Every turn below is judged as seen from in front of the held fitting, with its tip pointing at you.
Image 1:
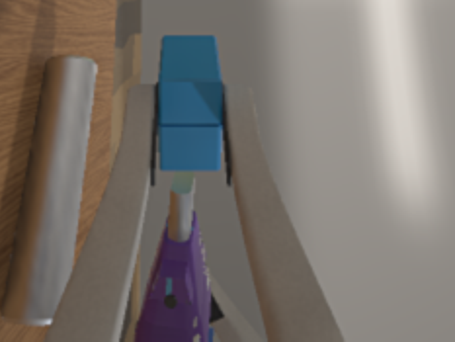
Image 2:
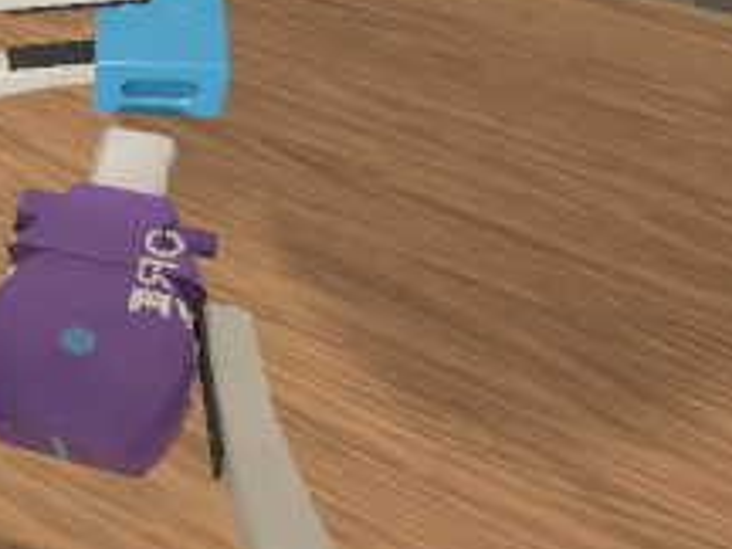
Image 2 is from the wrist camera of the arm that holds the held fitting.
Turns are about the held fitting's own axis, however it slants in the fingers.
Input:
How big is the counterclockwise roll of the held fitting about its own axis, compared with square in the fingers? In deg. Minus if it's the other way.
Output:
-7
